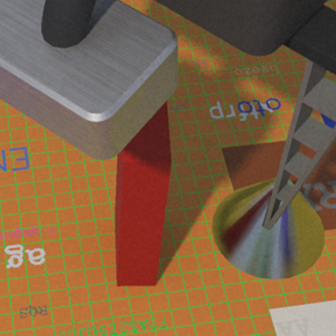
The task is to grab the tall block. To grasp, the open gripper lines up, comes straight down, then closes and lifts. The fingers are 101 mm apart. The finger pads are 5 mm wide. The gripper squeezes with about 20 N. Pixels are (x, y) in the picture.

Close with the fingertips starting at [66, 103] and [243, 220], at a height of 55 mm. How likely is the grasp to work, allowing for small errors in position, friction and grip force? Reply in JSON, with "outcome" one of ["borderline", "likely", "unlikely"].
{"outcome": "borderline"}
